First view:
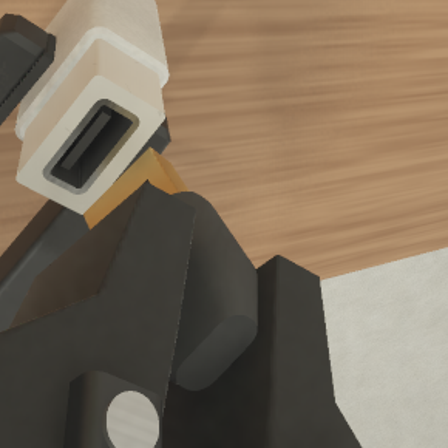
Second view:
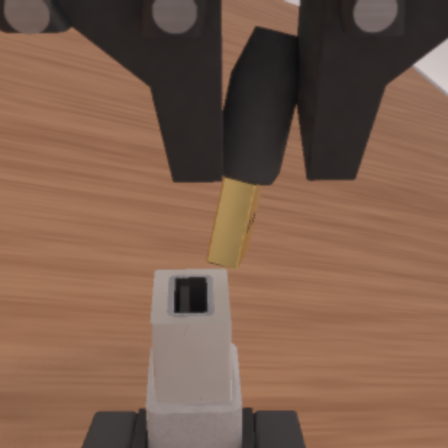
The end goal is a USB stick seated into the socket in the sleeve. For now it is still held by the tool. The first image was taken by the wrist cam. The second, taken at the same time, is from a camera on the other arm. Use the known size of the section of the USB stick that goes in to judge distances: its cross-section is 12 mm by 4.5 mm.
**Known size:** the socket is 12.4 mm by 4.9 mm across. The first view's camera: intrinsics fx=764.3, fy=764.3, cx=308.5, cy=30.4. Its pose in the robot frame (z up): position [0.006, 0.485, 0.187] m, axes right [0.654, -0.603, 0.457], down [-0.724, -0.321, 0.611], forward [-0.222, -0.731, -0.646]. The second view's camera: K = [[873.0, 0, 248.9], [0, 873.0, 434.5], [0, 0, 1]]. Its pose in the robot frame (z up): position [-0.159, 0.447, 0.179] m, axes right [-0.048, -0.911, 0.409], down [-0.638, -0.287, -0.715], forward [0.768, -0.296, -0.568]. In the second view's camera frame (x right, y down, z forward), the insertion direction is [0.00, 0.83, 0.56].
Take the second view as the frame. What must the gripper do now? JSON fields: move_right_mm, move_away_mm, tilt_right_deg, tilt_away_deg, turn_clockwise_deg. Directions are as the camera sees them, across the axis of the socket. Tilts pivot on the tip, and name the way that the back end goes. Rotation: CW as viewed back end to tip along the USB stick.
{"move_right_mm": -5.5, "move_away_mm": -0.3, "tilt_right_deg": -13, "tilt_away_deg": -8, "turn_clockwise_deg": -11}
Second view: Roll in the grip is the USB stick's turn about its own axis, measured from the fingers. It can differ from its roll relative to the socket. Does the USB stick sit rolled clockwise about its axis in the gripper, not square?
yes
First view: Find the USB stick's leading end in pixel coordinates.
(127, 187)
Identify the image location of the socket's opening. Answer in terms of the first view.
(91, 147)
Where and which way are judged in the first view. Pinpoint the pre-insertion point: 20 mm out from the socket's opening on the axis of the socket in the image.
(88, 237)
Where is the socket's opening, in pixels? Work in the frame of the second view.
(190, 294)
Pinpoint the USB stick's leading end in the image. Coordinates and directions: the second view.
(227, 256)
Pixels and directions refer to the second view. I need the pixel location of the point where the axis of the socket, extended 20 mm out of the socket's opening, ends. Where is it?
(185, 158)
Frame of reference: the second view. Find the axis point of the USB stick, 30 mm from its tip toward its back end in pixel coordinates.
(276, 34)
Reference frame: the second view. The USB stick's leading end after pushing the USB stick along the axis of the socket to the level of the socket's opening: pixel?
(227, 293)
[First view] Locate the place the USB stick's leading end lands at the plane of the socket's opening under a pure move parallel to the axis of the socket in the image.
(126, 165)
